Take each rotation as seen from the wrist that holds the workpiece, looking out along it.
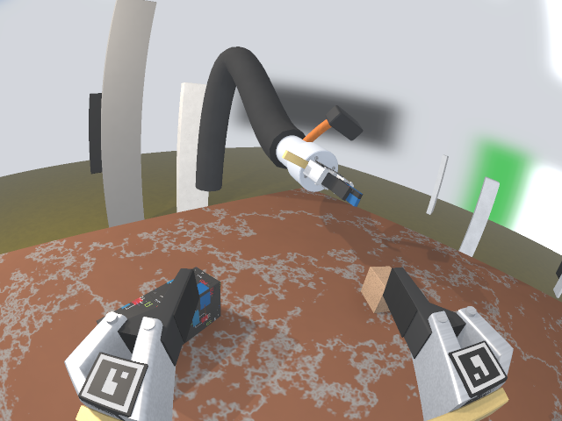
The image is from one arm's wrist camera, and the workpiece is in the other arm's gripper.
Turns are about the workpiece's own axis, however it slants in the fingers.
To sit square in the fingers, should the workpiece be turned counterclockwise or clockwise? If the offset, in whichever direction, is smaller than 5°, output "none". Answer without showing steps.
Counterclockwise
